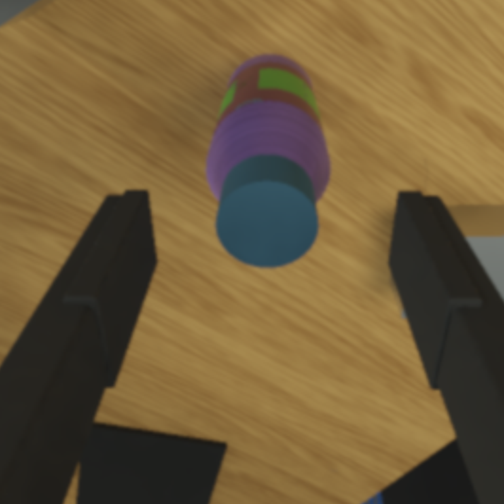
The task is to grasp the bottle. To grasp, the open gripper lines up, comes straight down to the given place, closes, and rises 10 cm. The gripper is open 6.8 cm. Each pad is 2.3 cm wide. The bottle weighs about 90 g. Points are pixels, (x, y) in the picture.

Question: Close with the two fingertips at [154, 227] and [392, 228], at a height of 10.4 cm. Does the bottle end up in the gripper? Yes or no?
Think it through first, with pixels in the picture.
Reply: Way in: clear.
The fingers overlap it by 0.6 cm from their tips.
Width at the pads: 2.7 cm
Once gripped, the pads press on it head-on.
Weight: about 90 g
Center of mass: [269, 137], 0.4 cm horizontally from the middle of where it's gripped
The pads can hold that.
Answer: Yes
